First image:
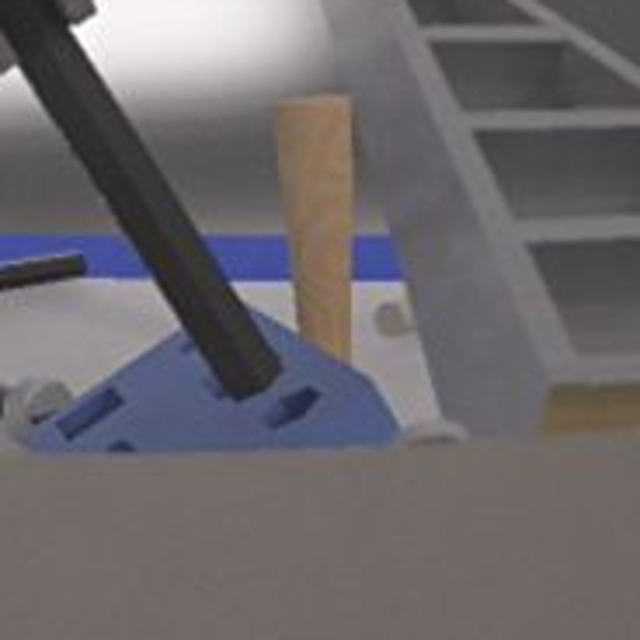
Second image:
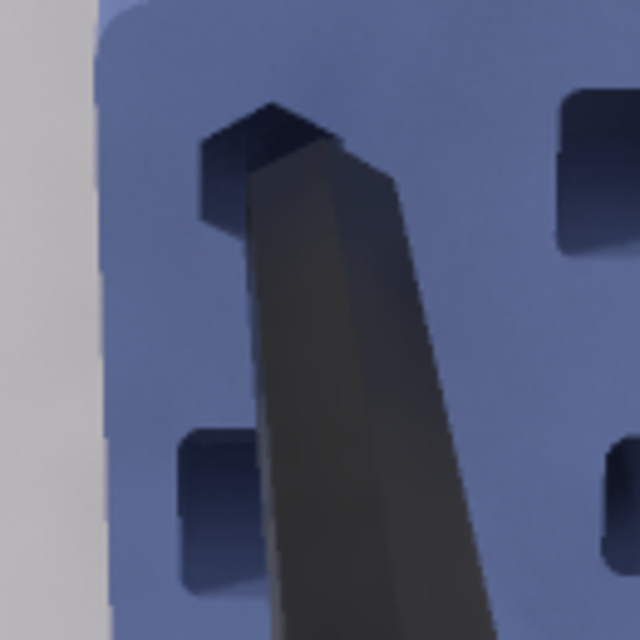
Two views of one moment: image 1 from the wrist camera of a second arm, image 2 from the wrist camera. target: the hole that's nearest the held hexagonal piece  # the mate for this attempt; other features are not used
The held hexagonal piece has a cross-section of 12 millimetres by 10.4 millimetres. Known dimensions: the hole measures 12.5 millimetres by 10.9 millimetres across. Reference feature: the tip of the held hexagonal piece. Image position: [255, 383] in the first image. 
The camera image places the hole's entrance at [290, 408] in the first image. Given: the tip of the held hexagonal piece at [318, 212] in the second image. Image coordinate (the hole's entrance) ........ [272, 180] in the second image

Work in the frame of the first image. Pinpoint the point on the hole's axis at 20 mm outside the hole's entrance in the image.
[234, 319]

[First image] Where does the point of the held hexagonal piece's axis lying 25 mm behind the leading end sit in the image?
[183, 268]

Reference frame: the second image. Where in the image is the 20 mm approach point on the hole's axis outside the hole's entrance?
[283, 293]

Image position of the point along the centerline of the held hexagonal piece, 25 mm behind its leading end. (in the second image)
[341, 371]

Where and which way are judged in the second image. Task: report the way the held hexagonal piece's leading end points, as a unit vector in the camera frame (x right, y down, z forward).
[-0.01, -0.31, 0.95]

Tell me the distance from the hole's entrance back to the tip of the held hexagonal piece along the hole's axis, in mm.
8

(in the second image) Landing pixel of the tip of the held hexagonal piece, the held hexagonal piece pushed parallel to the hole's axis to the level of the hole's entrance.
[312, 169]

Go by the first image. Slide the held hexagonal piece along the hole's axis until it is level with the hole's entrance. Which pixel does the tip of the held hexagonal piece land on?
[278, 419]

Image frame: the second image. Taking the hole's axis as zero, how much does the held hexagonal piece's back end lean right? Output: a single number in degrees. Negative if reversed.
0

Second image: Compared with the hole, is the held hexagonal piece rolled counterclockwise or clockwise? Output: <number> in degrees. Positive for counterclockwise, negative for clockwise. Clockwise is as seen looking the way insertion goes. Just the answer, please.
-2

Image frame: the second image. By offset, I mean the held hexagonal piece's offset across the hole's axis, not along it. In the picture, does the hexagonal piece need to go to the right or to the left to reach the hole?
It needs to go to the left.

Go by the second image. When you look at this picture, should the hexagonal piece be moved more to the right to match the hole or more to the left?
left
